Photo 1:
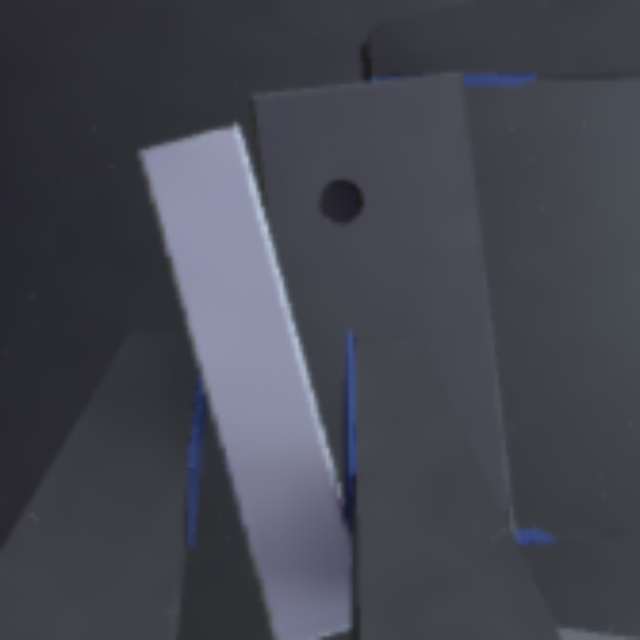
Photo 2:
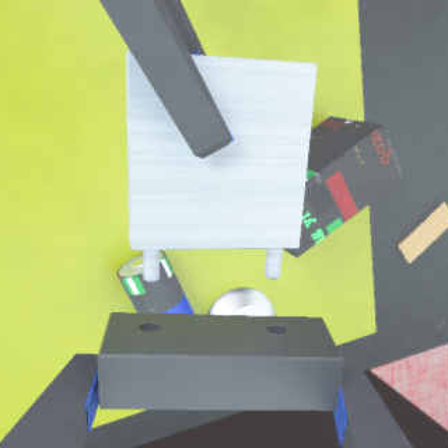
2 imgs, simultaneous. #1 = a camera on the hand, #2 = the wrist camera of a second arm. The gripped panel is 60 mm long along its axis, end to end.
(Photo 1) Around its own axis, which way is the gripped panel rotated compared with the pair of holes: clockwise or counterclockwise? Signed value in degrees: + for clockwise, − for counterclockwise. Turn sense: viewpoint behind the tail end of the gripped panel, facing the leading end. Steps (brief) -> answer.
Across its leading end, its midline runs from (246, 357) to (281, 347)
Matched to the pair of holes, that would run from (246, 354) to (281, 350)
So it's rolled about 9° counterclockwise
=> -9

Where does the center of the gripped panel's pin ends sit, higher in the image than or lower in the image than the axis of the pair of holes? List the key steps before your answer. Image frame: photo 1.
Leading end at (263, 352), pair of holes at (356, 336)
Gap along the axis ≈ 10.4 mm
Pushed straight in, it lands at (264, 348)
Its miss has a component of 11.7 px toward the bottom of the picture
Scale that way ≈ 7.45 px/mm
Offset = 11.7 / 7.45 = 1.6 mm
=> Lower

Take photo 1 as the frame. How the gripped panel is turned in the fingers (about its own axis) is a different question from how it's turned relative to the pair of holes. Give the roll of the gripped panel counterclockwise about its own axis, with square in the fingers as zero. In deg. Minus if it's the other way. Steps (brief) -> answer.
Across its leading end, its midline runs from (246, 357) to (281, 347)
Square in the fingers, that would run from (246, 351) to (281, 353)
So it's rolled about 18° counterclockwise
=> 18

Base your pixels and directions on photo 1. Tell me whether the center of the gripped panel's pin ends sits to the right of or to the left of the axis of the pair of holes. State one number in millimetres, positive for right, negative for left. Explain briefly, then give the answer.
Leading end at (263, 352), pair of holes at (356, 336)
Gap along the axis ≈ 10.4 mm
Pushed straight in, it lands at (264, 348)
Its miss has a component of 91.9 px left
Scale that way ≈ 7.47 px/mm
Offset = 91.9 / 7.47 = 12.3 mm
=> -12.3
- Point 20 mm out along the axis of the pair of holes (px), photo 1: (363, 343)
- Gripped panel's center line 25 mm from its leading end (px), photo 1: (261, 364)
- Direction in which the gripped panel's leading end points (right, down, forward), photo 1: [-0.07, -0.02, 1.00]
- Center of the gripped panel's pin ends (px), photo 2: (213, 278)
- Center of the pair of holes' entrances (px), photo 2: (214, 327)
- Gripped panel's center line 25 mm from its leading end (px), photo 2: (216, 194)
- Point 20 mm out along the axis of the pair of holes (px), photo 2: (217, 260)
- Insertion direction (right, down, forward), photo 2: [-0.07, 0.91, 0.41]
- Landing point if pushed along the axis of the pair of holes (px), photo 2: (212, 311)
